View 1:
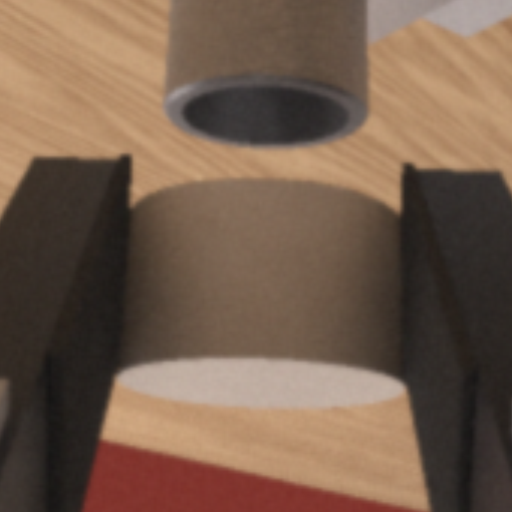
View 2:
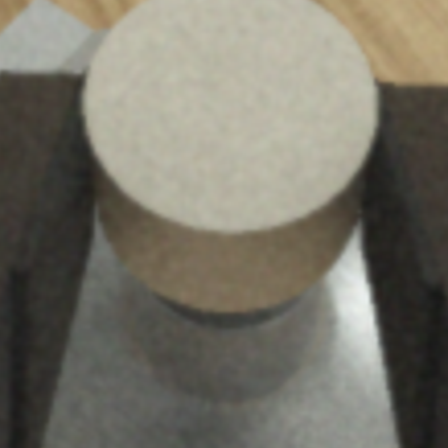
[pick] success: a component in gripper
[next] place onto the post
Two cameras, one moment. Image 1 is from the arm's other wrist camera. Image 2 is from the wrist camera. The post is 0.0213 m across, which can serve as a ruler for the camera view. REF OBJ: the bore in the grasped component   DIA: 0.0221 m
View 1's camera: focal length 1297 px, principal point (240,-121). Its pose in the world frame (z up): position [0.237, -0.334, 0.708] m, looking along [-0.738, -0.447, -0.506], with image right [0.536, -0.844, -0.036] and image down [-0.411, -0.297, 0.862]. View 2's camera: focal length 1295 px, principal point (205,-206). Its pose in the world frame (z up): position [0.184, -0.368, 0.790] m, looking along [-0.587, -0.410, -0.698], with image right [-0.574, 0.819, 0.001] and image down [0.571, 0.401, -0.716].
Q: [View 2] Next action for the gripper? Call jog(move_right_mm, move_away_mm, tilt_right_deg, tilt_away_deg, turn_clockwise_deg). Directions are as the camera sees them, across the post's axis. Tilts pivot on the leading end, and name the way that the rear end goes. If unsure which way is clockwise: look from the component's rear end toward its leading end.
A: jog(0.2, 0.0, 0, 0, 0)
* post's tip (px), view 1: (265,116)
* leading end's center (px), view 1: (265,217)
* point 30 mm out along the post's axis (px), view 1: (256,429)
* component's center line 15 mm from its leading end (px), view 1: (260,377)
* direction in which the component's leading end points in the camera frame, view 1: [0.04, -0.86, 0.51]
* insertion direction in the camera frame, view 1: [0.04, -0.86, 0.51]
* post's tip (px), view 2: (229,232)
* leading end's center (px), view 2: (228,182)
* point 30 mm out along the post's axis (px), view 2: (233,71)
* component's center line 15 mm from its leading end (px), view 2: (230,99)
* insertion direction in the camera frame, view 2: [0.00, 0.72, 0.70]
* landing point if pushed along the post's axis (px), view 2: (226,232)
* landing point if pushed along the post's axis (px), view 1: (267,117)
